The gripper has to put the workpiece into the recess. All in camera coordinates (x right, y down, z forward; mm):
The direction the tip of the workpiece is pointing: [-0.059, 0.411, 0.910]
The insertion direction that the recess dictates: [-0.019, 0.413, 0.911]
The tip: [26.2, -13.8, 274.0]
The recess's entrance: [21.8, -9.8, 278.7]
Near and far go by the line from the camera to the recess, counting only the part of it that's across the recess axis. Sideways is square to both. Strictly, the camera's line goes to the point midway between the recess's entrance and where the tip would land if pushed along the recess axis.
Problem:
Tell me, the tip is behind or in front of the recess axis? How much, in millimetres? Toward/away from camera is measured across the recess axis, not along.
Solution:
3 mm behind

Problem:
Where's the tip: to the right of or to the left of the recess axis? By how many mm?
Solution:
4 mm right

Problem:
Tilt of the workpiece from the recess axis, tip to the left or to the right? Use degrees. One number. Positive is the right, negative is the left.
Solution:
-2
